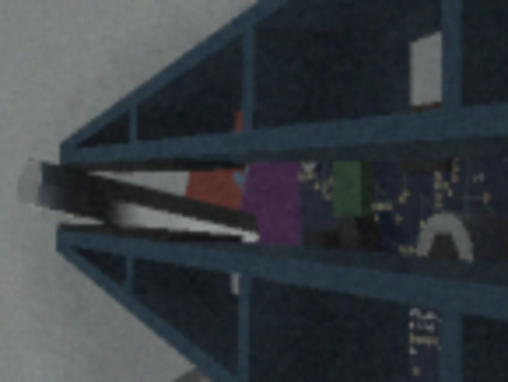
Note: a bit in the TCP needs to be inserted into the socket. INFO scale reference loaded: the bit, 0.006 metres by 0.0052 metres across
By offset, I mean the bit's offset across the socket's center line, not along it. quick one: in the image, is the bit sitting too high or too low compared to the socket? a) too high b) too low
a
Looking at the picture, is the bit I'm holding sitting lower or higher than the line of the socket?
higher
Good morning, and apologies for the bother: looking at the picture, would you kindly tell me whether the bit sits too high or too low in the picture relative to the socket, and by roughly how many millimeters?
Too high, by 2.3 mm
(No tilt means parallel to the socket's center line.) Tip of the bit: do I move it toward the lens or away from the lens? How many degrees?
Toward the lens, 9°
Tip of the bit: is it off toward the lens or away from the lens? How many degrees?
Away from the lens, 9°
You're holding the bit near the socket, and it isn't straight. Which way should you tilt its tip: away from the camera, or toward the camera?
toward
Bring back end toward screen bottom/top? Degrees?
Toward screen bottom, 10°
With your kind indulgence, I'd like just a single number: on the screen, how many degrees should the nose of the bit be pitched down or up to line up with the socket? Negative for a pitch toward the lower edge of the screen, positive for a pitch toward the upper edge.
+10°
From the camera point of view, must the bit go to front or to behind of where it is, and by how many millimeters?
To front, 7.8 mm
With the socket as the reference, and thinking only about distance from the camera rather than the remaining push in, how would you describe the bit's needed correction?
Closer to the camera
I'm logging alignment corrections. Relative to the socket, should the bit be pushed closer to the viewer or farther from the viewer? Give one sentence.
It should be pushed closer to the viewer.
